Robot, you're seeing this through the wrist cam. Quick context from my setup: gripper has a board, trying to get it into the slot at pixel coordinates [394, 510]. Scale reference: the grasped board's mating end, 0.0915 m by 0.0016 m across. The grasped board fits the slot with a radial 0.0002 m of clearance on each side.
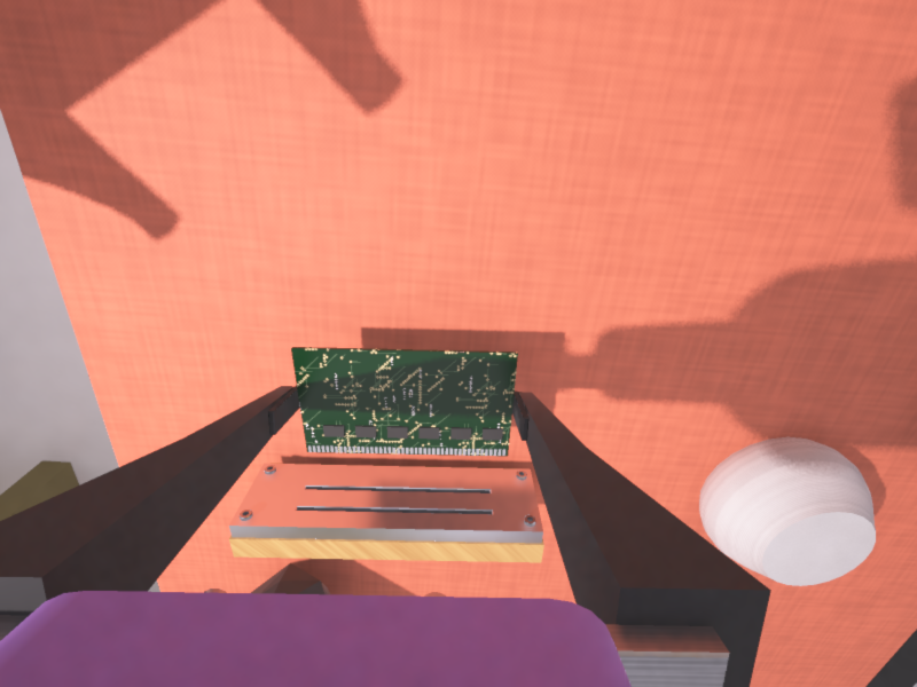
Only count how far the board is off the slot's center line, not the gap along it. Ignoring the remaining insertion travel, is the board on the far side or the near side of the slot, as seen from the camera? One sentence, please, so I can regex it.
It is on the far side.
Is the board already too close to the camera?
No
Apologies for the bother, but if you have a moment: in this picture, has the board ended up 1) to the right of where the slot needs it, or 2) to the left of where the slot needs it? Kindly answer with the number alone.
1
